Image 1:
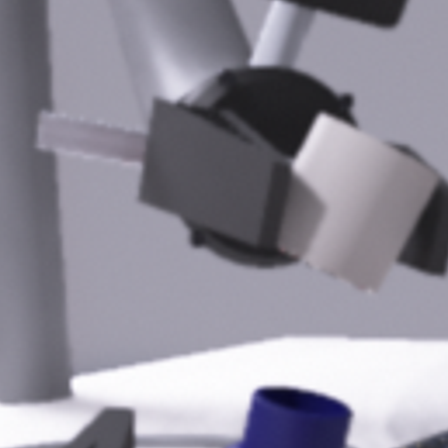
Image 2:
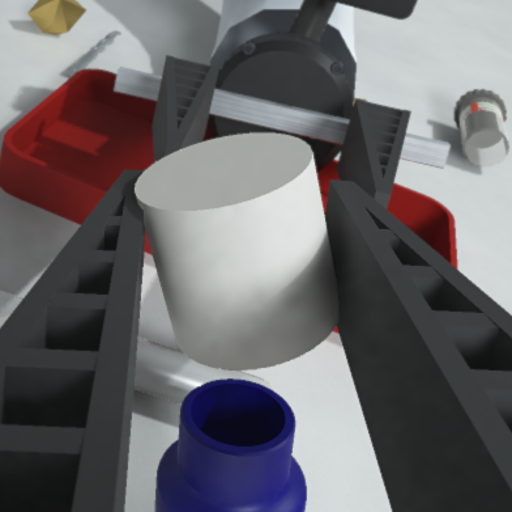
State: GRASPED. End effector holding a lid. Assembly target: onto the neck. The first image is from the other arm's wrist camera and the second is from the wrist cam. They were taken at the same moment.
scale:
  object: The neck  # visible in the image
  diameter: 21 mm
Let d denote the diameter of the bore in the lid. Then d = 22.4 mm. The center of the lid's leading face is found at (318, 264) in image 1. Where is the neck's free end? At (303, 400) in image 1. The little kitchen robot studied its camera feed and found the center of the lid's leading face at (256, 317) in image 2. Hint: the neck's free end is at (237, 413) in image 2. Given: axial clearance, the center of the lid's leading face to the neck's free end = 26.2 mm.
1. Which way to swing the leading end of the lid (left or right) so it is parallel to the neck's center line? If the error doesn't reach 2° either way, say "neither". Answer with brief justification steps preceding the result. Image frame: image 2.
Leading end at (256, 317)
20 mm back along its center line: (230, 205)
If it were straight, that would be at (268, 202)
The difference has a component of 37.3 px left
At about 6.7 px/mm, that's 37.3 / 6.7 = 5.6 mm
Its rear end leans asin(5.6 / 20) = 16° that way, so its leading end points right
So: left

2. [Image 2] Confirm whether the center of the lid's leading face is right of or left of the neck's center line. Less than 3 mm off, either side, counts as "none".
none

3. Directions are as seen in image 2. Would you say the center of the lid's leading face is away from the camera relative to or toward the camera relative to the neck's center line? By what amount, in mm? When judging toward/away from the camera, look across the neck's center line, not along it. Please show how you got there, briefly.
Image 2: leading end at (256, 317), neck at (237, 413)
Image 1: leading end at (318, 264), neck at (303, 400)
Let g be the gap along the axis, d the offset away from image 2's camera, and s the offset to the right in image 2
s ≈ 1.5 mm
In image 2 it looks 14.6 mm out along the axis: 0.78 g + 0.62 d = 14.6
In image 1 it looks 27.7 mm out along the axis: 0.96 g - 0.26 d - 0.03 s = 27.7
Solving: g = 26.3 mm, d = -9.6 mm
So: 9.6 mm toward
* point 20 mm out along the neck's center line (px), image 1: (323, 304)
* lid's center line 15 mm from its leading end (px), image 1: (353, 197)
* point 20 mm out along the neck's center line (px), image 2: (247, 318)
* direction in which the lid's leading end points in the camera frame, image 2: [0.23, 0.91, 0.34]
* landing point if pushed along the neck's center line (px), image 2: (243, 450)
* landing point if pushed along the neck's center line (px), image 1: (292, 386)
